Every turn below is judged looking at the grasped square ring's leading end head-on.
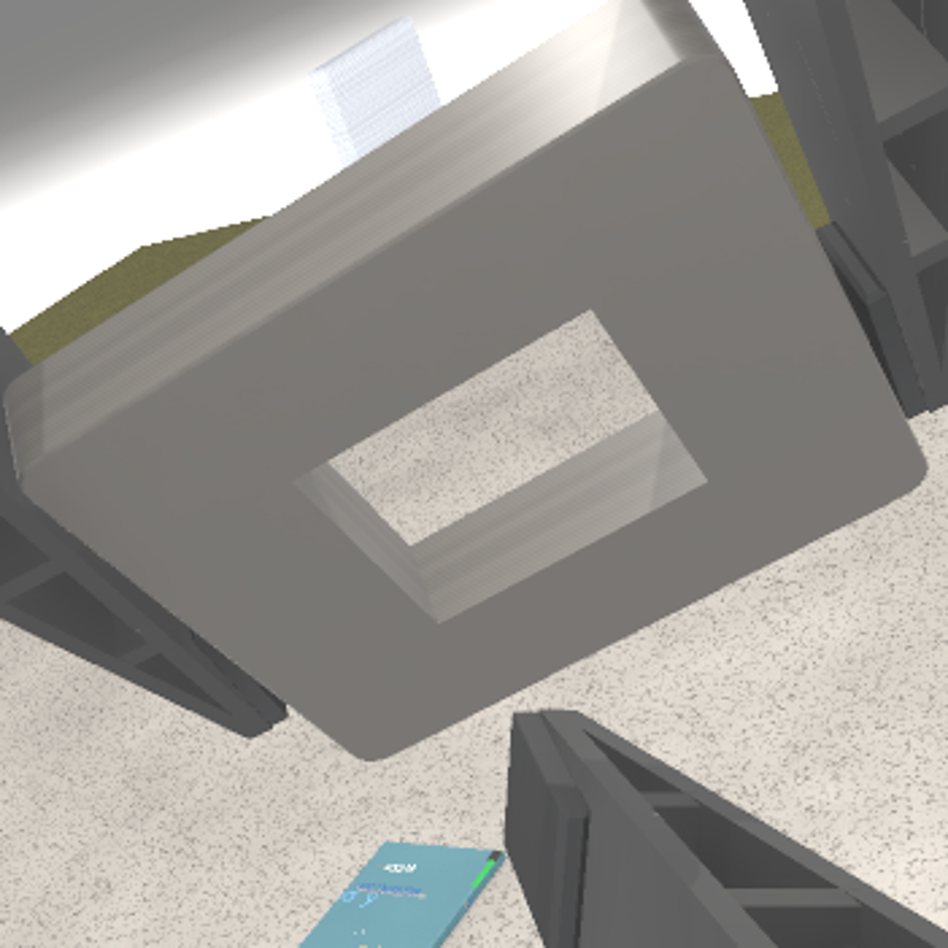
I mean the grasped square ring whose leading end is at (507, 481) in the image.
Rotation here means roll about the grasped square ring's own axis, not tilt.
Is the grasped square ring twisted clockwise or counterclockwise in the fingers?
Counterclockwise
